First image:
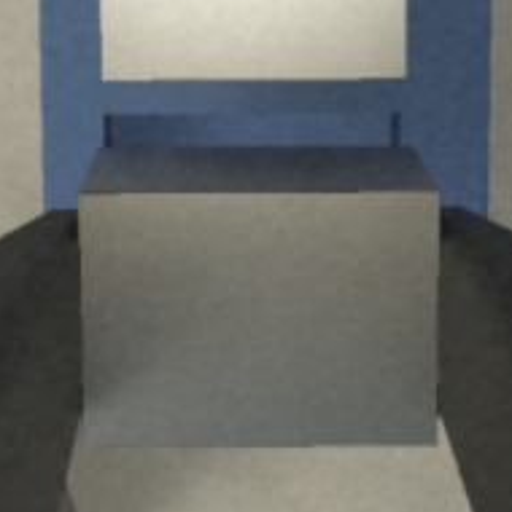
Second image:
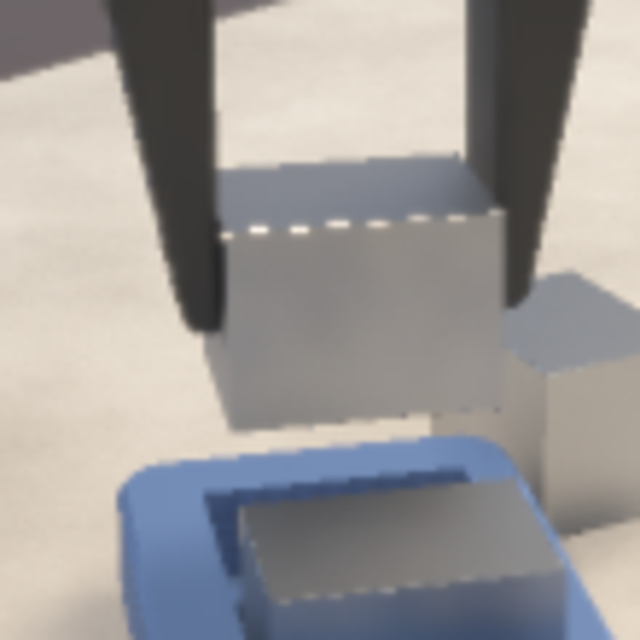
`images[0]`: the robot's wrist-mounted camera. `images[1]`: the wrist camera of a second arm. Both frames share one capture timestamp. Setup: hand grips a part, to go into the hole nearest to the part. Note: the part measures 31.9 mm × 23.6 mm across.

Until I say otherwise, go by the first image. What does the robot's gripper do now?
It's lined up and straight, so push it straight in.
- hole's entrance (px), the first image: (252, 222)
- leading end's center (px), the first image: (255, 258)
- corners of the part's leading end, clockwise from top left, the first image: (98, 147), (411, 145), (409, 368), (102, 369)
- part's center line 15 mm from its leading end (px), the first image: (257, 294)
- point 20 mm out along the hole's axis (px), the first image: (255, 263)
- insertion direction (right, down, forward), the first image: [0.01, -0.15, 0.99]
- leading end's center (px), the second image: (350, 382)
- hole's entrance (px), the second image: (351, 522)
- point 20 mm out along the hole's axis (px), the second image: (350, 370)
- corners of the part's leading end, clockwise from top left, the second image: (204, 357), (458, 335), (502, 408), (230, 434)
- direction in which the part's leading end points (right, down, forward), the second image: [-0.02, 0.96, 0.29]
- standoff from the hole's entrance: 18.5 mm
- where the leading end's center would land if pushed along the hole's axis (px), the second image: (352, 523)
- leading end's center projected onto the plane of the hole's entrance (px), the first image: (252, 220)
